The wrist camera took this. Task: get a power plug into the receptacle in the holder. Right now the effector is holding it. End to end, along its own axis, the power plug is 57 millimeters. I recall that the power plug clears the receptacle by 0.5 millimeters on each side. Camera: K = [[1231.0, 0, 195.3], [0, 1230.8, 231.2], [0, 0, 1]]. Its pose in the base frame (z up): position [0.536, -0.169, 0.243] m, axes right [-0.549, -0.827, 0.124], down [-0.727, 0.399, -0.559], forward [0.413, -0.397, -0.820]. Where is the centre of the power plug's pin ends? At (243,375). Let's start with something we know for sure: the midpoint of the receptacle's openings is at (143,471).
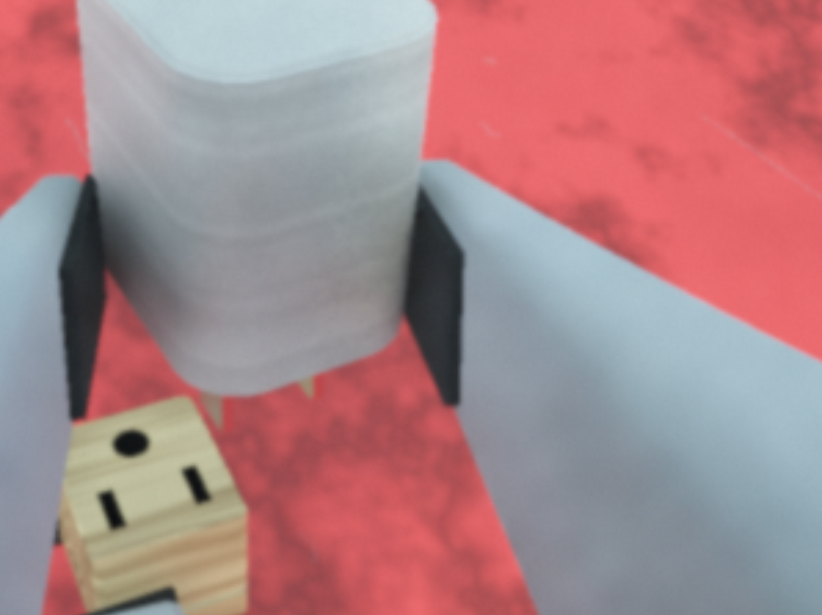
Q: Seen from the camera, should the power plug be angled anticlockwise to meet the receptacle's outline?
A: No

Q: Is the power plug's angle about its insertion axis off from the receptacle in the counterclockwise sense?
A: Yes.

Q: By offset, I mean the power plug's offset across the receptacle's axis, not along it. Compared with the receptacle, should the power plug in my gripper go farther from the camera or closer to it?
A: It should go farther from the camera.

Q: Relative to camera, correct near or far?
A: Far

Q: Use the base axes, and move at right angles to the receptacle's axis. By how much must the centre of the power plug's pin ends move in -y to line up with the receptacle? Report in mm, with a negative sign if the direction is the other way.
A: -9.2

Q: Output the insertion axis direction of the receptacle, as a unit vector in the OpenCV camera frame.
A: [0.03, 0.79, 0.61]

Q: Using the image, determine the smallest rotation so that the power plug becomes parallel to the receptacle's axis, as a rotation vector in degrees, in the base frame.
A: [-1, 0, 0]

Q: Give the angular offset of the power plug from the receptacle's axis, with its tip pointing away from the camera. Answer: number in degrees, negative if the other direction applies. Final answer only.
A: 0

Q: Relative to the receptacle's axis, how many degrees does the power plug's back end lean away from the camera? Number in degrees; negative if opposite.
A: 0

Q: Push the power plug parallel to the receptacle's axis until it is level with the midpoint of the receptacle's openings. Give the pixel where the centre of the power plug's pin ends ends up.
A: (244,496)

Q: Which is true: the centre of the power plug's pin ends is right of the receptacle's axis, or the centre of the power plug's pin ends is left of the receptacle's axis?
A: right

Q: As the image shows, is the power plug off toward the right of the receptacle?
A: Yes

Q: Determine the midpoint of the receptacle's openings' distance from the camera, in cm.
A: 18.3 cm

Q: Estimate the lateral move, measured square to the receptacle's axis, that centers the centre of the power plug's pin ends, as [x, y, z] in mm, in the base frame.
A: [11.7, 9.2, -3.8]

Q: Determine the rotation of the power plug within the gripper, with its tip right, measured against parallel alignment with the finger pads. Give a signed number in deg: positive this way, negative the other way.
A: -1

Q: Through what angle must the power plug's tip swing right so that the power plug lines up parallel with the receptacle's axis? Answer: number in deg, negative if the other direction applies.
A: 1

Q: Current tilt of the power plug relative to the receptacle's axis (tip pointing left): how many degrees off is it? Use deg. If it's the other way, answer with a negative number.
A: 1

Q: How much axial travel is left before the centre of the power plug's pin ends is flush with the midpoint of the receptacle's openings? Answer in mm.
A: 23.7 mm

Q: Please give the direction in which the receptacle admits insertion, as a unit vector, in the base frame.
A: [-0.34, 0.05, -0.94]
